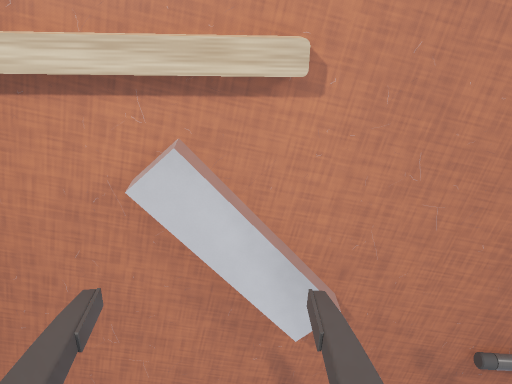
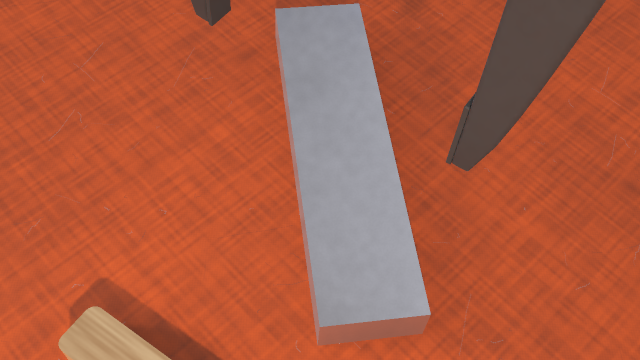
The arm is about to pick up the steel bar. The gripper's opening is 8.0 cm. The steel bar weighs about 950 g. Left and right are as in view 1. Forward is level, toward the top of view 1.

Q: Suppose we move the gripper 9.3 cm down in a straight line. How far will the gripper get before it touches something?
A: About 8.7 cm
